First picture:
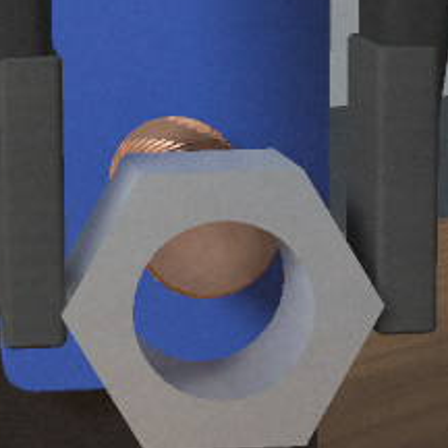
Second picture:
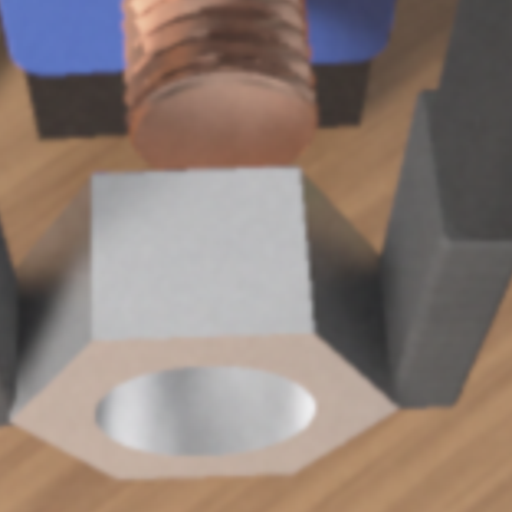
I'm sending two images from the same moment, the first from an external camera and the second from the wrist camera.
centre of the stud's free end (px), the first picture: (209, 228)
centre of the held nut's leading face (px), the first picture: (200, 278)
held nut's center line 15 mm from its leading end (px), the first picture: (221, 307)
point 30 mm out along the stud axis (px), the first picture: (254, 288)
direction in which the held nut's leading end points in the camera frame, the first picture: [-0.05, -0.09, 0.99]
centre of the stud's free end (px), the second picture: (223, 136)
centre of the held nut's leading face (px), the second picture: (198, 258)
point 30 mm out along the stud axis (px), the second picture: (241, 409)
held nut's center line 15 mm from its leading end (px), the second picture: (203, 395)
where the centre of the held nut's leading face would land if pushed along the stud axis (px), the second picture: (192, 155)
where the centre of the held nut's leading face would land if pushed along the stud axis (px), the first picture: (185, 254)

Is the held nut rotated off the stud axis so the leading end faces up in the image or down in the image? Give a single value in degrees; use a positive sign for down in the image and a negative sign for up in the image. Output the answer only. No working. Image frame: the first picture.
2.3

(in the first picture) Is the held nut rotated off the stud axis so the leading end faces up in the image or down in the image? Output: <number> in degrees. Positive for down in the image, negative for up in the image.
2.3

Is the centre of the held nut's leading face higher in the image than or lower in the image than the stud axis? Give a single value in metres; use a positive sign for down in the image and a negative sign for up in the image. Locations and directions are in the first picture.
0.0035

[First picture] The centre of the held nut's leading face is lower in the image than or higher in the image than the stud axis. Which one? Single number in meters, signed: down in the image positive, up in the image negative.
0.0035

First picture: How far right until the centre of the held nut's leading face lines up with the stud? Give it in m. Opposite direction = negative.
0.0031

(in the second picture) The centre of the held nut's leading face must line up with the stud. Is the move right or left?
right

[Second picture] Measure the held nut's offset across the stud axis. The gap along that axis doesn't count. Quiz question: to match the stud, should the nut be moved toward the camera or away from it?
Toward it

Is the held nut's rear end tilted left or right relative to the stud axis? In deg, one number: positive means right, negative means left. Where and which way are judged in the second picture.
-0.5
